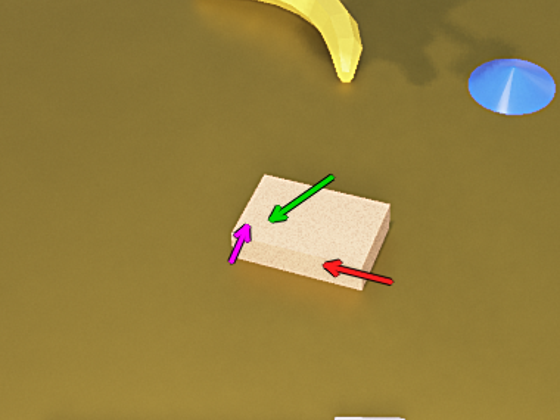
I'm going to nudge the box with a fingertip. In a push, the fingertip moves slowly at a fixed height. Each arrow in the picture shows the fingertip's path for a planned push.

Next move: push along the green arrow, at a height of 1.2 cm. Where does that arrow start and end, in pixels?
From [331, 177] to [272, 219]

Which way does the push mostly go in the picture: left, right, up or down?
left

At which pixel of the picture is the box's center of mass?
[311, 230]

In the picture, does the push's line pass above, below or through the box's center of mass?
Above it

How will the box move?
It slides, and turns counterclockwise by about 35° (seen from above).
